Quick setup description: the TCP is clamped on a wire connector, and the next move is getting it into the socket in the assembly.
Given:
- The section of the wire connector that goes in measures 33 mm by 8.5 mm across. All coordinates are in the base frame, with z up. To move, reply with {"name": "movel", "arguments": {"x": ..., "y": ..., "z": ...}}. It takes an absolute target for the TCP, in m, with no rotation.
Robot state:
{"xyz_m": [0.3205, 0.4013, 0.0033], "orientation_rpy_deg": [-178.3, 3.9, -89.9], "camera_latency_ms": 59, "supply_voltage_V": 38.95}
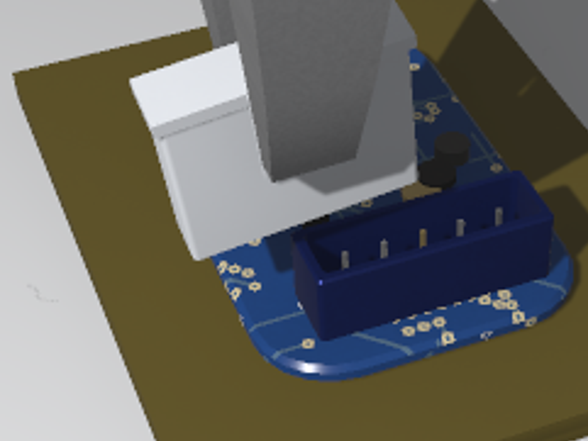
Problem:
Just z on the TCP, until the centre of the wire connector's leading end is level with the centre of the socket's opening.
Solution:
{"name": "movel", "arguments": {"x": 0.3205, "y": 0.4013, "z": -0.0044}}
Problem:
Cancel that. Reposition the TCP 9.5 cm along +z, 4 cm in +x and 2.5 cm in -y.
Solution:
{"name": "movel", "arguments": {"x": 0.3605, "y": 0.3763, "z": 0.0983}}
